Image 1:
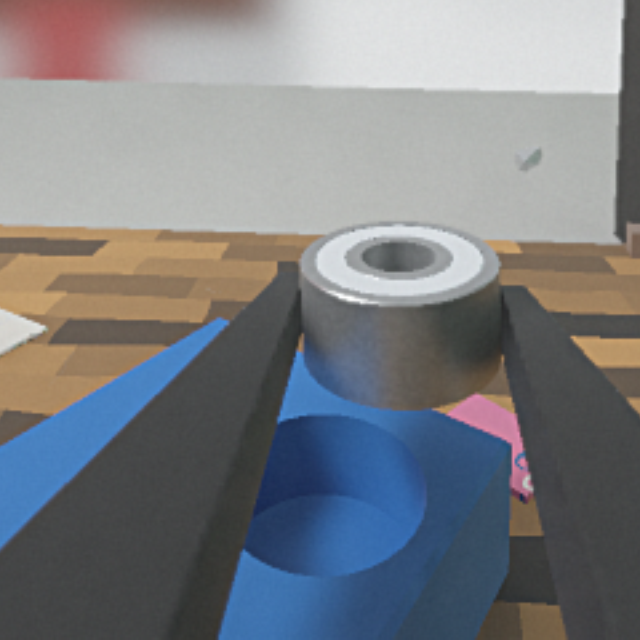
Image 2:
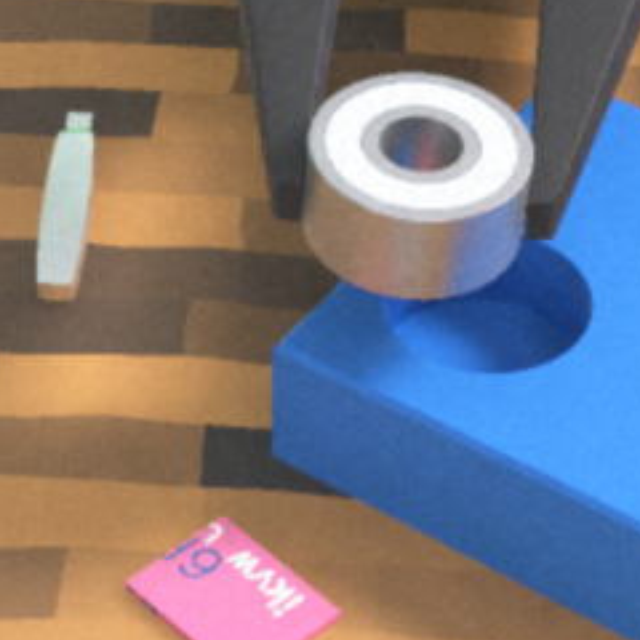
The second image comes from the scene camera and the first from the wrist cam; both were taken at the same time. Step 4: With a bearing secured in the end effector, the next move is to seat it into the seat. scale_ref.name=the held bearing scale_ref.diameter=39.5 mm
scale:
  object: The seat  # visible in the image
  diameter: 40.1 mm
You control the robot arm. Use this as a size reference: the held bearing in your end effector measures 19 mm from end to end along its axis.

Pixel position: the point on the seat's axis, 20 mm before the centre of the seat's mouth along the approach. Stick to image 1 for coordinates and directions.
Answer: [324, 382]
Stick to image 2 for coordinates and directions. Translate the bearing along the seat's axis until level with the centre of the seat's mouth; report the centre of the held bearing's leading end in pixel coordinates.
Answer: [406, 319]
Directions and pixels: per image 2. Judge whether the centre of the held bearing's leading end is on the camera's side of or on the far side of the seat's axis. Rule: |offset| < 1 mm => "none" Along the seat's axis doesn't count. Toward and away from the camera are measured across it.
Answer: Camera's side
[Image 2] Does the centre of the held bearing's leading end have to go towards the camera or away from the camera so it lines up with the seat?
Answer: Away
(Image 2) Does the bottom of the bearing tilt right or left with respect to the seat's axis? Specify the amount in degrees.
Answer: Left, 3°
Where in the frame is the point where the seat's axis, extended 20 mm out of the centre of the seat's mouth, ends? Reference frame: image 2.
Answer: [493, 218]
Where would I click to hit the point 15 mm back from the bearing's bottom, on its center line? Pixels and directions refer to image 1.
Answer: [399, 273]
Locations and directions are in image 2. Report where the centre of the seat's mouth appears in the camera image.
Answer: [486, 299]
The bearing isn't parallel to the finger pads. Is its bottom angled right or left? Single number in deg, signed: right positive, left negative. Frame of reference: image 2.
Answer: -3
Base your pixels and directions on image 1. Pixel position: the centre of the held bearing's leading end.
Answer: [401, 347]
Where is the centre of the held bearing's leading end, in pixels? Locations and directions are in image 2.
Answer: [411, 223]
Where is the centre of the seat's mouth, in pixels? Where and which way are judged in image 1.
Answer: [323, 483]
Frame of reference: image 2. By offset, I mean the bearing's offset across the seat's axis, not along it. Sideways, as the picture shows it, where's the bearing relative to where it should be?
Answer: Too far left
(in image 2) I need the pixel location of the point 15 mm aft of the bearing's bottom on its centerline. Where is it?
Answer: [419, 159]
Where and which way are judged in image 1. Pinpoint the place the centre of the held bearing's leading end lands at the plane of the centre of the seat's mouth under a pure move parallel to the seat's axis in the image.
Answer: [398, 461]
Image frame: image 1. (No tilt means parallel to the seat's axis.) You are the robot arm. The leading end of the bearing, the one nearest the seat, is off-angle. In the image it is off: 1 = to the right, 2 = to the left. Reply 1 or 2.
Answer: 1
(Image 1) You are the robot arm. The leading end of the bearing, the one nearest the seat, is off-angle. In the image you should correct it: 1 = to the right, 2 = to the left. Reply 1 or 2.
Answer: 2
